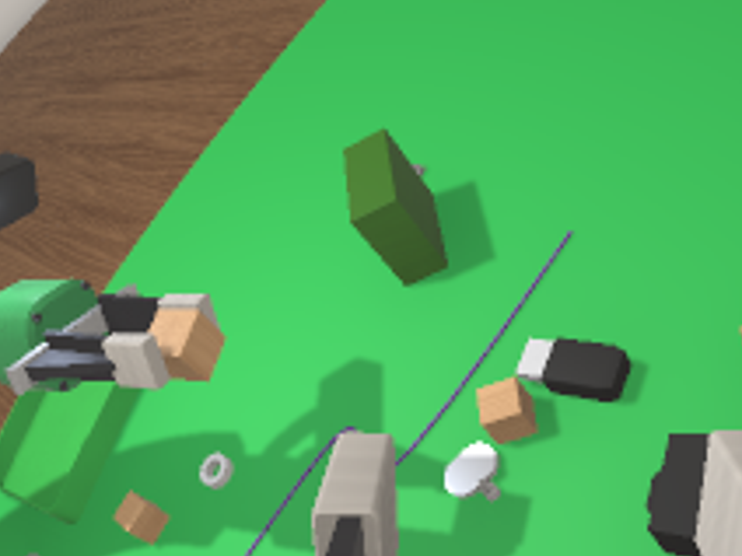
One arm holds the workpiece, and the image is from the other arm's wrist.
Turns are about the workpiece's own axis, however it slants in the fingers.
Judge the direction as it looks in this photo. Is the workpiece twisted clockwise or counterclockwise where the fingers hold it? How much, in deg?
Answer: counterclockwise, 30.9°
